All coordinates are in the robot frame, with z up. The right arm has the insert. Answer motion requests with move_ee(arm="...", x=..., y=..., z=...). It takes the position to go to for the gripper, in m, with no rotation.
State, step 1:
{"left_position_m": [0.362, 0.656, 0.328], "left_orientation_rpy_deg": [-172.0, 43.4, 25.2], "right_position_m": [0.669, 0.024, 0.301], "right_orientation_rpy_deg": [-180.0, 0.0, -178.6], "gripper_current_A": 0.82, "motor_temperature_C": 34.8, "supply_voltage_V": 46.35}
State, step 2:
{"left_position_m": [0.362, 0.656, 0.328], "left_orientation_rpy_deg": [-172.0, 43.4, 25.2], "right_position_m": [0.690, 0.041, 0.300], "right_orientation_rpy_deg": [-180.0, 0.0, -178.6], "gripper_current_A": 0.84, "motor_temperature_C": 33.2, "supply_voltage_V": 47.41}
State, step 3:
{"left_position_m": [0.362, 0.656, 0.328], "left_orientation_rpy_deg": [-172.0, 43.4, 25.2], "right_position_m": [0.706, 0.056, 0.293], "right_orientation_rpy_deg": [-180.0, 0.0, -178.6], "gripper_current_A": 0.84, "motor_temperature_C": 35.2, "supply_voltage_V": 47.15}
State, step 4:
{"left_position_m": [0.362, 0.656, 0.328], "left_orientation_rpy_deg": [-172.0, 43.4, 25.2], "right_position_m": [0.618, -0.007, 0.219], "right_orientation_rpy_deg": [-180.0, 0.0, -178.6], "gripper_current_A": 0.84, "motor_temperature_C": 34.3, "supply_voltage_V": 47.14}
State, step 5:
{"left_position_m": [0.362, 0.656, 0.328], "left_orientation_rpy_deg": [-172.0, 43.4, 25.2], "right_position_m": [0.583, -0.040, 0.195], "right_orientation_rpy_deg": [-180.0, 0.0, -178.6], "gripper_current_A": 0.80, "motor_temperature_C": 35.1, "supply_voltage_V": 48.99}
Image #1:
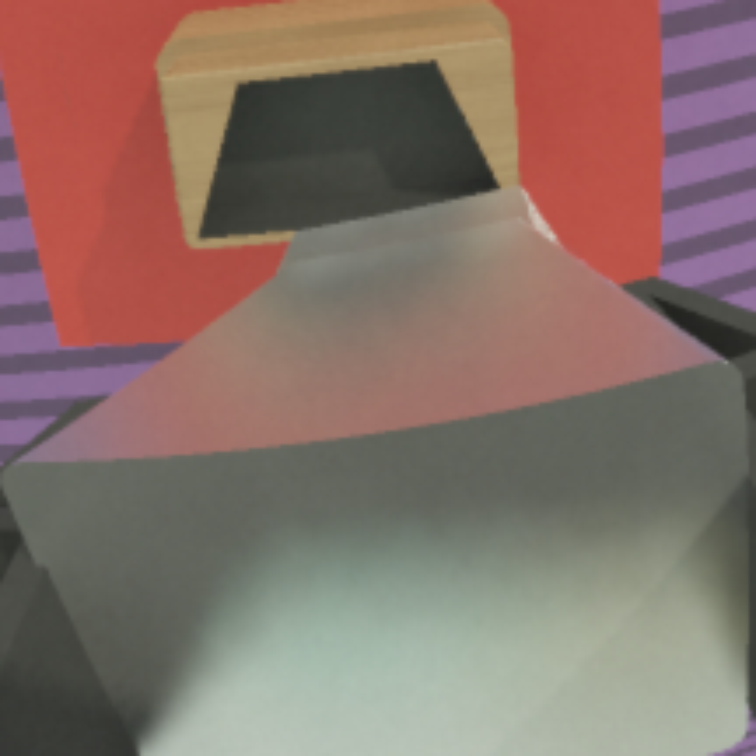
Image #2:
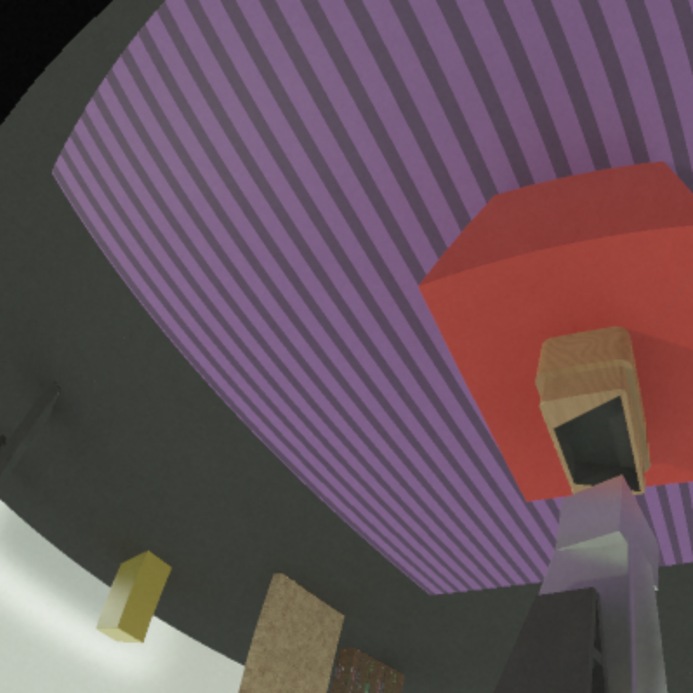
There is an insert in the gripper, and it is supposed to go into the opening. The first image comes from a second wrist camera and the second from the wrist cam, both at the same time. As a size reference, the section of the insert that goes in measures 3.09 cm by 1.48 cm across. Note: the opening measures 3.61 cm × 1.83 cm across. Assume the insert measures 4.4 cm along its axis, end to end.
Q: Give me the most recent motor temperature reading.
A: 35.1 C
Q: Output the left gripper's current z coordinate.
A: 0.328
